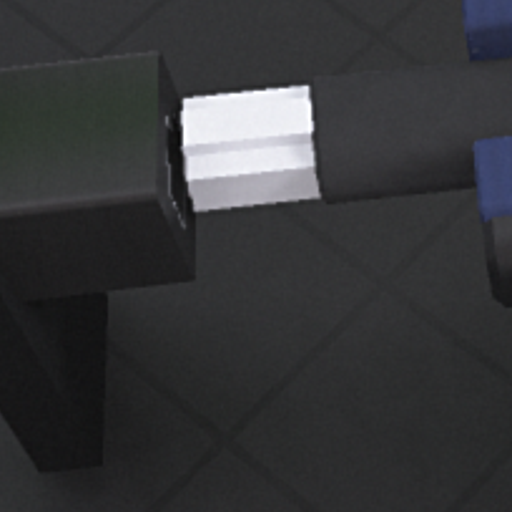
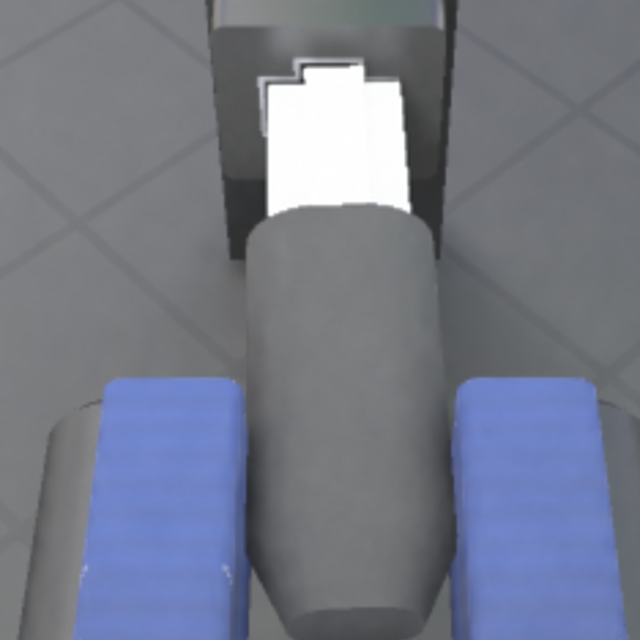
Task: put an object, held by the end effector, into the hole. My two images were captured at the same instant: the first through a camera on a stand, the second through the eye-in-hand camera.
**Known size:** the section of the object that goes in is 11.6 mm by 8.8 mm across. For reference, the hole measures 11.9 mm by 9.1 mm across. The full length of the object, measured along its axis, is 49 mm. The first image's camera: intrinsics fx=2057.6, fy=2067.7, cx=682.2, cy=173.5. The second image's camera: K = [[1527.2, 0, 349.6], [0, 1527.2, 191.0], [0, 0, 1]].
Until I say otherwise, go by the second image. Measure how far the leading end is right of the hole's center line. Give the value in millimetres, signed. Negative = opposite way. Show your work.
Leading end at x=334, y=107, hole at x=329, y=106
Gap along the axis ≈ 1.6 mm
Pushed straight in, it lands at x=334, y=94
Its miss has a component of 4.7 px right
Scale that way ≈ 10.86 px/mm
Offset = 4.7 / 10.86 = 0.4 mm
Answer: 0.4
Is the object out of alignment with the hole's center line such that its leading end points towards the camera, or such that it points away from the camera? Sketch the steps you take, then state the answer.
If it were straight, the object would be seen about 45° from end-on
It's seen about 49° from end-on
Its tail end leans 49 - 45 = 4° away from the camera, so its leading end points towards the camera
Answer: towards
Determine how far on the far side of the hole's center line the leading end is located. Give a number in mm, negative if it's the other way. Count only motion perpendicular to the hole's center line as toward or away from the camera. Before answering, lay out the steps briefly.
The second image: leading end at x=334, y=107, hole at x=329, y=106
The first image: leading end at x=188, y=155, hole at x=177, y=167
Let g be the gap along the axis, d the offset away from the second image's camera, and s the offset to the right in the second image
s ≈ 0.4 mm
In the second image it looks 0.0 mm out along the axis: 0.71 g + 0.7 d = 0.0
In the first image it looks 1.4 mm out along the axis: 0.98 g + 0.15 d + 0.11 s = 1.4
Solving: g = 1.6 mm, d = -1.7 mm
Answer: -1.7
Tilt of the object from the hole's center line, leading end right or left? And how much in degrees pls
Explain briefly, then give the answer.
Leading end at x=334, y=107
30 mm back along its center line: x=346, y=394
If it were straight, that would be at x=331, y=381
The difference has a component of 14.9 px right
At about 12.74 px/mm, that's 14.9 / 12.74 = 1.2 mm
Its tail end leans asin(1.2 / 30) = 2° that way, so its leading end points left
Answer: 2 degrees left
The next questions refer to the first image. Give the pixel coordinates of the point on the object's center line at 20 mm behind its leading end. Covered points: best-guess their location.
x=358, y=136
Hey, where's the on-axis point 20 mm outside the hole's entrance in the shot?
x=346, y=148
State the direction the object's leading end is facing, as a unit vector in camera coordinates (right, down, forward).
[-0.99, 0.11, -0.12]
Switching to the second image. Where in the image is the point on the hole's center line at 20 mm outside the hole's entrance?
x=327, y=277
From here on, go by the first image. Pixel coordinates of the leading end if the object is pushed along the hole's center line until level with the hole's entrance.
x=174, y=156
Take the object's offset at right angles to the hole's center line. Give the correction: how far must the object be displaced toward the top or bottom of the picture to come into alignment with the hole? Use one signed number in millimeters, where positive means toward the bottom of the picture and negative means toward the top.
+1.3 mm
